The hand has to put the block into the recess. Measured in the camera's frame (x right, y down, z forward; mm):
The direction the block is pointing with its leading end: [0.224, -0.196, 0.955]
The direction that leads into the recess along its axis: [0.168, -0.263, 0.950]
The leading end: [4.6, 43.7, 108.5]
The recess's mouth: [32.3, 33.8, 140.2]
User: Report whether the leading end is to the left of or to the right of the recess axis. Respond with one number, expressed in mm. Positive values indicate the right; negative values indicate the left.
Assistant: -21.7
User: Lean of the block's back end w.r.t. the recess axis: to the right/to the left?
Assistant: left
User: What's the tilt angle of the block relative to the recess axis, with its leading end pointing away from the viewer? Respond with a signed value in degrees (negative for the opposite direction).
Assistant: 4
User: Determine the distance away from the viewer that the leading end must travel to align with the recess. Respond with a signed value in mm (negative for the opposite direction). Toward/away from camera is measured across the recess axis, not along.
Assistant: -1.1
